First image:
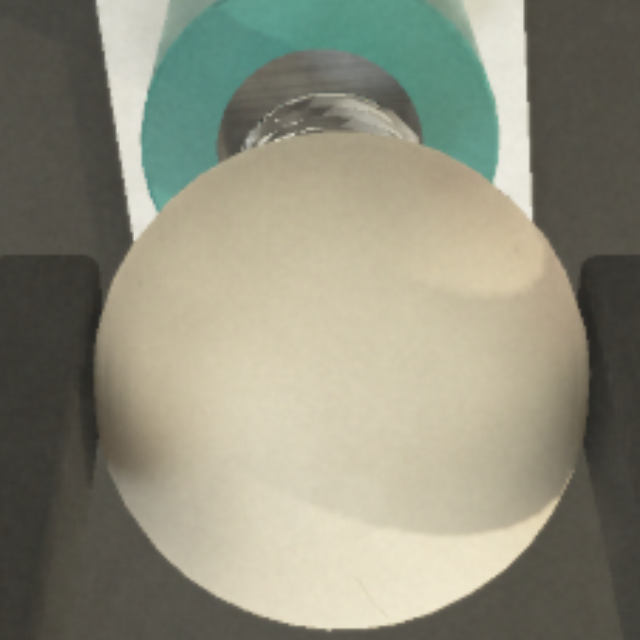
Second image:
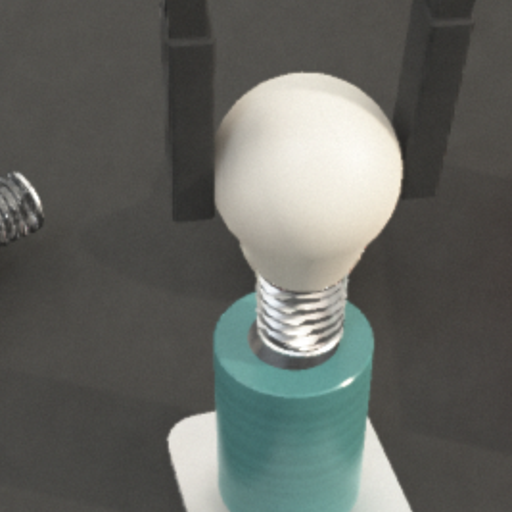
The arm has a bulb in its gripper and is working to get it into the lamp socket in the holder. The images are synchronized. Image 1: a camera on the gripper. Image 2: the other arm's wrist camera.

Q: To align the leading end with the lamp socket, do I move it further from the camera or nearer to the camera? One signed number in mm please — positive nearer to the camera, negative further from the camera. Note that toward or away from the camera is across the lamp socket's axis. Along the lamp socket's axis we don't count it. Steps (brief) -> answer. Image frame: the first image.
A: The first image: leading end at [330, 182], lamp socket at [320, 149]
The second image: leading end at [300, 328], lamp socket at [293, 337]
Let g be the gap along the axis, d the offset away from the first image's camera, and s the offset to the right in the first image
s ≈ 0.7 mm
In the first image it looks 2.8 mm out along the axis: 0.34 g + 0.94 d - 0.01 s = 2.8
In the second image it looks 1.6 mm out along the axis: 0.72 g - 0.67 d + 0.18 s = 1.6
Solving: g = 3.6 mm, d = 1.7 mm
Answer: 1.7

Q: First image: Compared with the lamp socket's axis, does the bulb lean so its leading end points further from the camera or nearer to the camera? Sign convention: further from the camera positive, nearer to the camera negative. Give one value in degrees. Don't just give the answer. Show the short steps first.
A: Leading end at [330, 182]
50 mm back along its center line: [345, 481]
If it were straight, that would be at [345, 481]
The difference has a component of 0.0 px further from the camera
At about 14.49 px/mm, that's 0.0 / 14.49 = 0.0 mm
Its rear end leans asin(0.0 / 50) = 0° that way
Answer: 0
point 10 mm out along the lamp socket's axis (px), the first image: [321, 191]
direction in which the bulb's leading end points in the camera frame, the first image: [0.00, -0.47, 0.88]
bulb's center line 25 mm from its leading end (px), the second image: [303, 225]
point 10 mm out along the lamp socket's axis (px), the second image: [295, 298]
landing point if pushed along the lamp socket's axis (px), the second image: [299, 342]
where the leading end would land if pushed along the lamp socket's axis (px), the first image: [329, 167]
